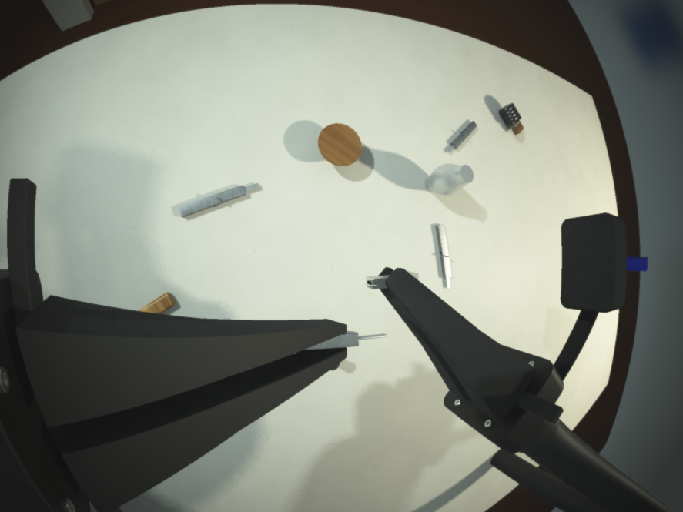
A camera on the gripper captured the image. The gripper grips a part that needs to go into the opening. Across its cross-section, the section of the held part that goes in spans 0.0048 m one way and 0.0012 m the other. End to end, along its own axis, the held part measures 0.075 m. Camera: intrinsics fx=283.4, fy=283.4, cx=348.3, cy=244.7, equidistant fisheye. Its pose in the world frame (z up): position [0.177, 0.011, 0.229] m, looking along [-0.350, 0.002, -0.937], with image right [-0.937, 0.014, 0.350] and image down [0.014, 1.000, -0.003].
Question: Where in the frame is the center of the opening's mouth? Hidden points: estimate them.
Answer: (369,282)
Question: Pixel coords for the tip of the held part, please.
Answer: (385,335)
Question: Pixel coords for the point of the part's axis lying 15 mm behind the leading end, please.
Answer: (351,338)
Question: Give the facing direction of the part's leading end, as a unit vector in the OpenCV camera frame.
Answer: [0.95, 0.02, 0.30]
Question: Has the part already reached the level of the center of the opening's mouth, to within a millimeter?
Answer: yes
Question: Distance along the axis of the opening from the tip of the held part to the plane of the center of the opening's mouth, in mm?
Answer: 0.2 mm
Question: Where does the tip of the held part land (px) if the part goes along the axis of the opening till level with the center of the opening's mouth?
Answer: (385,335)
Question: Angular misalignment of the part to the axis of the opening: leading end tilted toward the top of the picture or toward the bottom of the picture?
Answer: down
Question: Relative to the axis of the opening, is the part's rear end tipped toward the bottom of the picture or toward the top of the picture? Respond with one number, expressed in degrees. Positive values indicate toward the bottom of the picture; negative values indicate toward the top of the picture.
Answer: -2
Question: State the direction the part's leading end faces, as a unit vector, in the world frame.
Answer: [-1.00, 0.03, 0.05]
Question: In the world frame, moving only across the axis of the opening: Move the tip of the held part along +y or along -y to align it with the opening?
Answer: -y
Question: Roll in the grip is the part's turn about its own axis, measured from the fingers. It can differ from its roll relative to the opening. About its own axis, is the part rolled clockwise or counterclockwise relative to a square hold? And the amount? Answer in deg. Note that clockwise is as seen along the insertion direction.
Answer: Hard to tell from this view: somewhere between 7° counterclockwise and 50° counterclockwise. A closer look or another angle would help.
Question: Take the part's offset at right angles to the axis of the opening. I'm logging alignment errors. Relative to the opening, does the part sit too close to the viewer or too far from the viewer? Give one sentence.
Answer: It sits too close to the viewer.
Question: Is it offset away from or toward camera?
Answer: Toward
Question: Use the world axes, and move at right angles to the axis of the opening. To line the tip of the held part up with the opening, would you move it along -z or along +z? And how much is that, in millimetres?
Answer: 17.9 mm -z
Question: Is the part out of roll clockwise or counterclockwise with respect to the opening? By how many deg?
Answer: Can't tell exactly from this view: probably between 4° counterclockwise and 47° counterclockwise. I'd look again from closer, or from another side.
